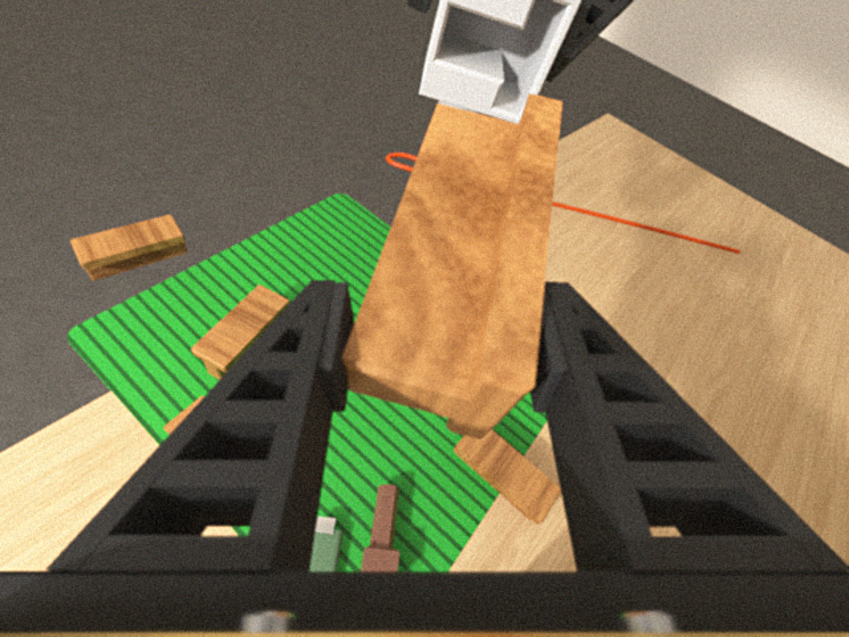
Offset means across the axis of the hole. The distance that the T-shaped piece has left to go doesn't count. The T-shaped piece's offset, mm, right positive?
-2.6 mm

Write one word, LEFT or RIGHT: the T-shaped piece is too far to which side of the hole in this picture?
LEFT

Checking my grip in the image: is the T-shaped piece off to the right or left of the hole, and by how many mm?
Left, 2.6 mm

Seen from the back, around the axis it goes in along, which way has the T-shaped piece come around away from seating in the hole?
Counterclockwise

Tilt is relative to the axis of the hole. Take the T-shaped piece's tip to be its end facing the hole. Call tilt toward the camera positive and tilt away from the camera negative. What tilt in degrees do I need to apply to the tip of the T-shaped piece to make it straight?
-4°

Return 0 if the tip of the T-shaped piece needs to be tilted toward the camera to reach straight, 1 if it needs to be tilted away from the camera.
1

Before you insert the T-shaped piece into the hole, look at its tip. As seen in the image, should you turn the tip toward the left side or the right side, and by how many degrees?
The left side, 9 degrees

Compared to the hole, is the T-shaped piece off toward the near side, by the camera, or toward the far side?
Toward the far side, 11.8 mm.

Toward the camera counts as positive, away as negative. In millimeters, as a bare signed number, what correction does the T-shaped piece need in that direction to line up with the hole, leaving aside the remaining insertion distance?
11.8
